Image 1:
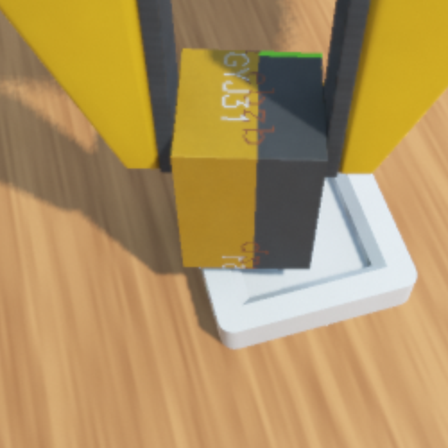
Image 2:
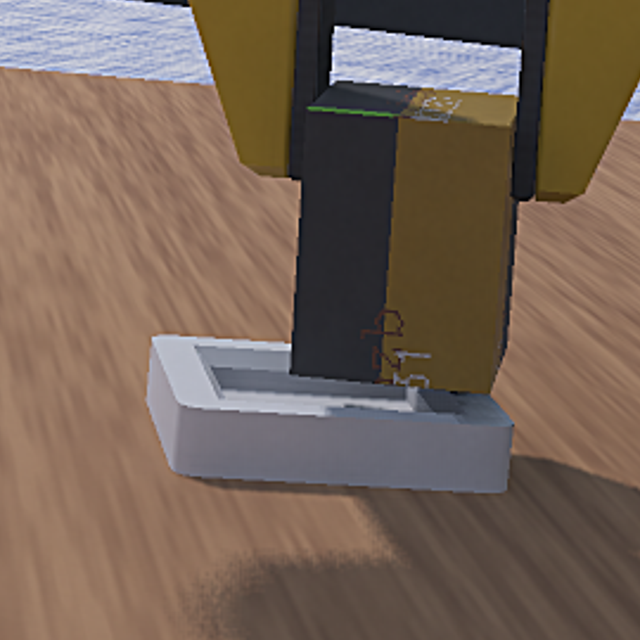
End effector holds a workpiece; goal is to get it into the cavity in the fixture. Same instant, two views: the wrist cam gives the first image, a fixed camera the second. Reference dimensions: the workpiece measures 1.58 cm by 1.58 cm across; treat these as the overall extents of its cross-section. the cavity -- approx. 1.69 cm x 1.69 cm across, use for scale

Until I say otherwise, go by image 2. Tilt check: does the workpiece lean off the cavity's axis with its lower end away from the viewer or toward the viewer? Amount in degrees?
3° away
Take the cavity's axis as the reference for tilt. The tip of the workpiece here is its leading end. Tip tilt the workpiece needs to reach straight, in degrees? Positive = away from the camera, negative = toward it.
-3°
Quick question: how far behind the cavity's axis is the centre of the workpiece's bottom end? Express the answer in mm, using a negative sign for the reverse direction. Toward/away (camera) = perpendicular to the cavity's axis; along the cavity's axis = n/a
-0.2
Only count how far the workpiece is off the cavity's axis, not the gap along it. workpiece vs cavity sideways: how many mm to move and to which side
5.9 mm, left
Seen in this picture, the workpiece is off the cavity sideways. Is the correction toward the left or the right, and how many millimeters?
Toward the left, 5.9 mm
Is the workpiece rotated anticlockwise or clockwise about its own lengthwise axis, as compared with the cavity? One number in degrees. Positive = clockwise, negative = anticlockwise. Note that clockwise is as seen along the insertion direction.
17
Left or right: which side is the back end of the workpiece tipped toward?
Left
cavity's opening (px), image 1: (292, 223)
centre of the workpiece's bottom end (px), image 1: (248, 217)
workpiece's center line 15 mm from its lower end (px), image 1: (250, 140)
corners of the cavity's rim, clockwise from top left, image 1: (216, 188), (331, 161), (373, 260), (249, 292)
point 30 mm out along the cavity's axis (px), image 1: (303, 59)
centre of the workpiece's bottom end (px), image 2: (401, 361)
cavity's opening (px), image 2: (326, 378)
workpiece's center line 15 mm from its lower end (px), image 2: (414, 179)
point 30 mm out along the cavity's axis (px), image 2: (364, 11)
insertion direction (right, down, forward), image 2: [-0.11, 0.98, 0.14]
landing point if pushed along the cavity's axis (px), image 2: (399, 386)
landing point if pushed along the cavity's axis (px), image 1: (248, 226)
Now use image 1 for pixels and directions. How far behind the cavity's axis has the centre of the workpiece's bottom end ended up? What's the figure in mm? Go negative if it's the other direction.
-0.6
